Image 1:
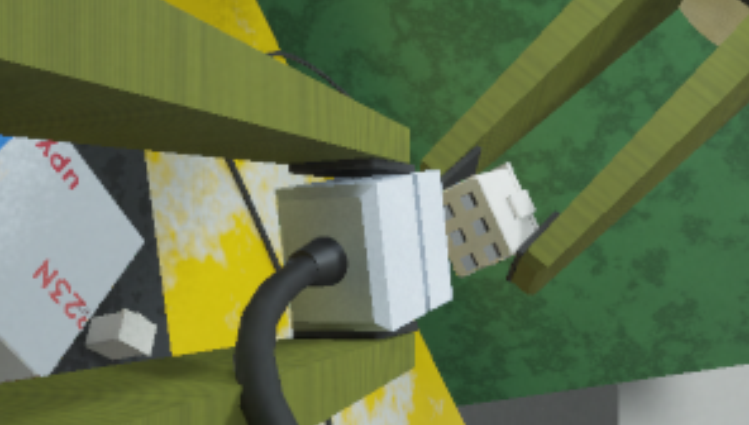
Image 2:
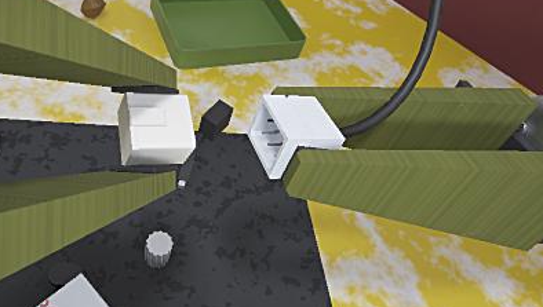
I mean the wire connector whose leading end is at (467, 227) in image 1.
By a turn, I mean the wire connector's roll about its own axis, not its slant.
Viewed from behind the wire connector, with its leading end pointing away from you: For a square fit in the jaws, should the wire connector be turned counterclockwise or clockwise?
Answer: Clockwise
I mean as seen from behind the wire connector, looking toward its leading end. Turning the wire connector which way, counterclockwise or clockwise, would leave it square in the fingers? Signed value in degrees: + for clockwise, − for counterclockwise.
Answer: 27
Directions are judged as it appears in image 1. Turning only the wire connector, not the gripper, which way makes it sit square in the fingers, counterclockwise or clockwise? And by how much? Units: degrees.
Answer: Counterclockwise, 27°
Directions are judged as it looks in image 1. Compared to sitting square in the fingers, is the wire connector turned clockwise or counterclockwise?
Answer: Clockwise
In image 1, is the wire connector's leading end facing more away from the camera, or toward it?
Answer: Toward
